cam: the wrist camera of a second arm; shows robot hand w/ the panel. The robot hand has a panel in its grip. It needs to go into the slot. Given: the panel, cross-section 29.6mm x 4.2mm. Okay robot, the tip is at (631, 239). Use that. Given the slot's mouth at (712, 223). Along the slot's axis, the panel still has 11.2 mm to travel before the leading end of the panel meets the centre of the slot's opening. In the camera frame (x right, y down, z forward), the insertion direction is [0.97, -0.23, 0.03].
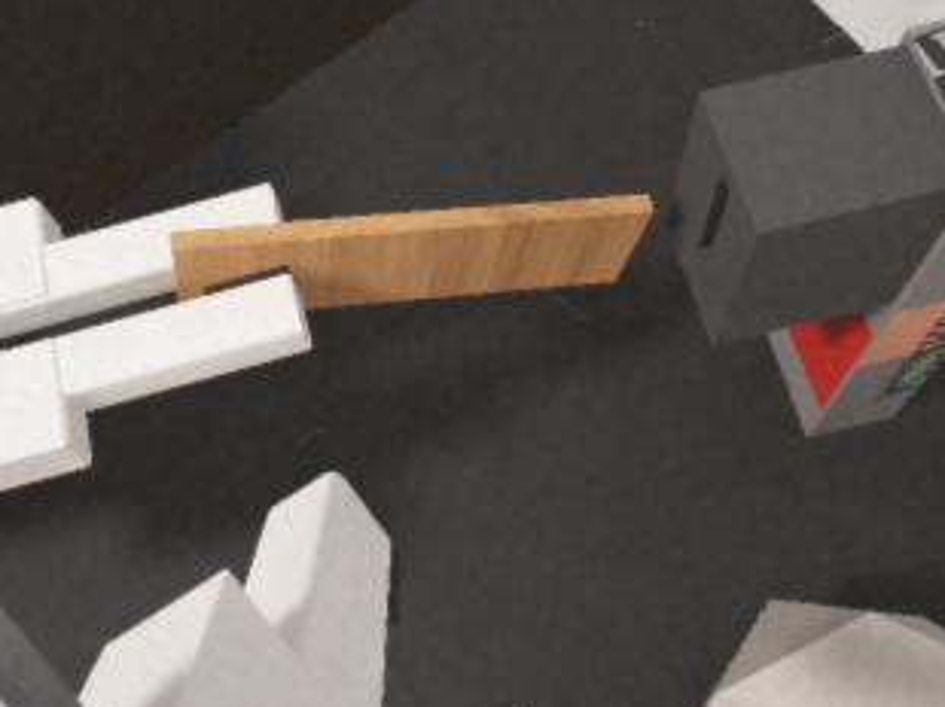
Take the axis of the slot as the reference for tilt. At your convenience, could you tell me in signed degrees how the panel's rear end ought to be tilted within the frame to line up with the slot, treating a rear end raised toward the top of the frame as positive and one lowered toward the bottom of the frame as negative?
-8°
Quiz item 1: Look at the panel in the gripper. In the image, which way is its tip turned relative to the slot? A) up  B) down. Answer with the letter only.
B
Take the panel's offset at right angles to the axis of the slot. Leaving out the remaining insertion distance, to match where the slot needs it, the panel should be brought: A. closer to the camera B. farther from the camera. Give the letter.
A
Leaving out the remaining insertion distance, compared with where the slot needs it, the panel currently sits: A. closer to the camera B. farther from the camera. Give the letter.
B
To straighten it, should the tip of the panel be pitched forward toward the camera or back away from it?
The tip should be pitched forward toward the camera.
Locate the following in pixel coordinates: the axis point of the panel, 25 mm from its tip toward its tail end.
(521, 249)
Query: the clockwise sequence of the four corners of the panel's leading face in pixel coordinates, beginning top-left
(649, 194), (654, 211), (615, 281), (611, 265)
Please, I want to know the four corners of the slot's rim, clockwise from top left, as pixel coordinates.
(721, 172), (729, 193), (704, 268), (697, 249)
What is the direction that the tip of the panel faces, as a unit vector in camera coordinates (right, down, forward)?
[0.98, -0.10, 0.18]
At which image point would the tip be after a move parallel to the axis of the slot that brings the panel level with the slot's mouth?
(681, 228)
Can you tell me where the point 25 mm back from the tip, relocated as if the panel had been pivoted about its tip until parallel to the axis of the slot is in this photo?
(521, 266)
